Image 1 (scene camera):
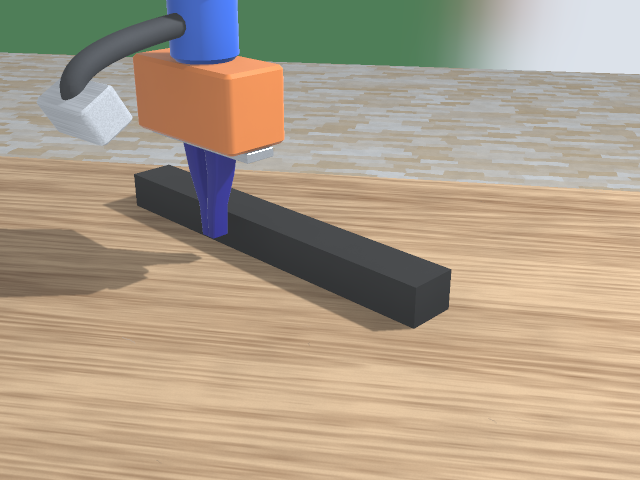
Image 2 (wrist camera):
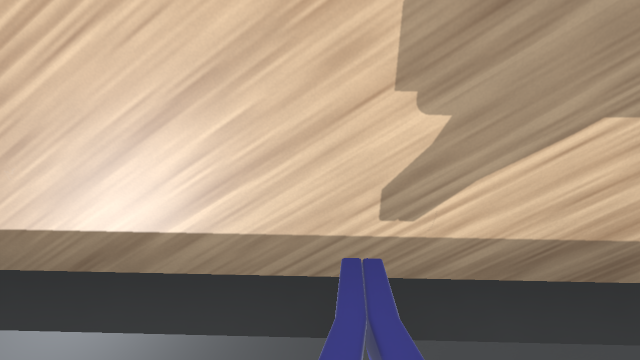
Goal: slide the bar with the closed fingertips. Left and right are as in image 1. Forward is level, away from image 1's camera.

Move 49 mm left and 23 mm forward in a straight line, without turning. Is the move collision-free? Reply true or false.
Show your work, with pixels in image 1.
Path of the gripper's tip: [215, 233] to [148, 220]
Height above the table: 18 mm to 18 mm
Nothing is in the way.
Answer: true
